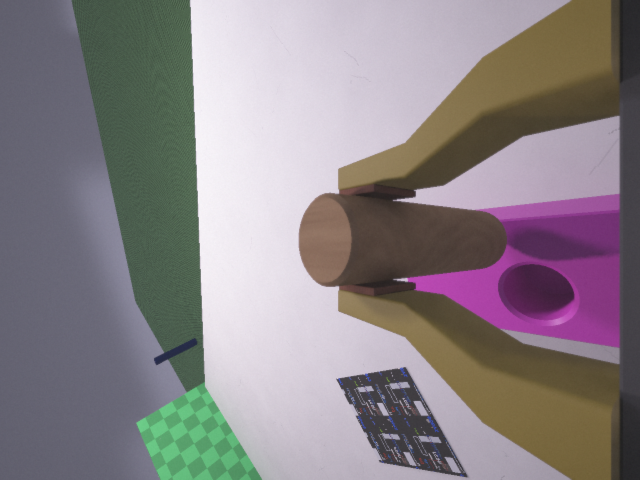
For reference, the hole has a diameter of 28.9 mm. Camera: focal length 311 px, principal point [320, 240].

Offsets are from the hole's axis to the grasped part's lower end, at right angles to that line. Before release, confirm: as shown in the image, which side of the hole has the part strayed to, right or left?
Left
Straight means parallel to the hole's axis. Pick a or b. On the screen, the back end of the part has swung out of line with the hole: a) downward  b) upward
b
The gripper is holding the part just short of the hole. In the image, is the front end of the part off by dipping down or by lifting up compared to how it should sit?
down
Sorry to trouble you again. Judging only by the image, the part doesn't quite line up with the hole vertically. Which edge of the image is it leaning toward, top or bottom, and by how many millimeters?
Top, 23.9 mm
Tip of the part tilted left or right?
Right
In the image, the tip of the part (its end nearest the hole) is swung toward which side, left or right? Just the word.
right
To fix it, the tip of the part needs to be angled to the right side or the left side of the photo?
It needs to be angled to the left side.
